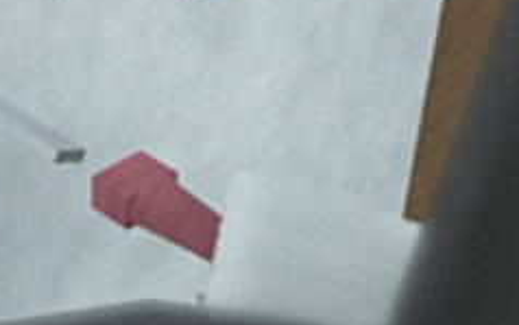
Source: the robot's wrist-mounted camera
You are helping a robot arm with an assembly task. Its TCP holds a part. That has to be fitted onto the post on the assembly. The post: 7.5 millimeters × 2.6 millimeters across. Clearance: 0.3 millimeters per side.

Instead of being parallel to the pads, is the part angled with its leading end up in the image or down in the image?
Up

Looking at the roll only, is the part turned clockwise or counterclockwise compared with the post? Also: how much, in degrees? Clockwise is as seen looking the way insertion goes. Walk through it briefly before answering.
Across its leading end, its midline runs from (114, 193) to (116, 161)
Matched to the post, that would run from (109, 195) to (122, 159)
So it's rolled about 23° counterclockwise
=> 23 deg counterclockwise

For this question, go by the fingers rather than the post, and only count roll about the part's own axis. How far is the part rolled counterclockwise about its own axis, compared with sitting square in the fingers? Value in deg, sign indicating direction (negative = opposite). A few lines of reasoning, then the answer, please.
Across its leading end, its midline runs from (114, 193) to (116, 161)
Square in the fingers, that would run from (109, 195) to (122, 159)
So it's rolled about 23° counterclockwise
=> 23

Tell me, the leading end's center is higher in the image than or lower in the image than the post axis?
Higher

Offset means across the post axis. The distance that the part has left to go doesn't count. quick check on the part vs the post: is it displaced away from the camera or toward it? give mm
toward the camera, 4.5 mm

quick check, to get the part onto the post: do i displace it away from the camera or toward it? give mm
away from the camera, 4.5 mm

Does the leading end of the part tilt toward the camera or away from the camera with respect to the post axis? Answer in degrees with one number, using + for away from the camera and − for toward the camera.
0

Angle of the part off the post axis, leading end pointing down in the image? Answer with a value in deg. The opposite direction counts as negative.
0

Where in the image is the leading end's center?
(115, 177)

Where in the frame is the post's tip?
(70, 156)

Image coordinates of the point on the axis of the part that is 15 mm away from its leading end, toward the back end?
(181, 218)

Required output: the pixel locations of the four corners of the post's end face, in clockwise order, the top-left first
(58, 150), (86, 149), (82, 162), (53, 163)

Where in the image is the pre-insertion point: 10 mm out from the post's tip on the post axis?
(110, 181)

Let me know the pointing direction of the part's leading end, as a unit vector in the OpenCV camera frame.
[-0.78, -0.44, 0.44]

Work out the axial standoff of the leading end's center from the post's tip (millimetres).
13.5

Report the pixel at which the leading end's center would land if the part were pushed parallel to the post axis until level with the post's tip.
(60, 143)
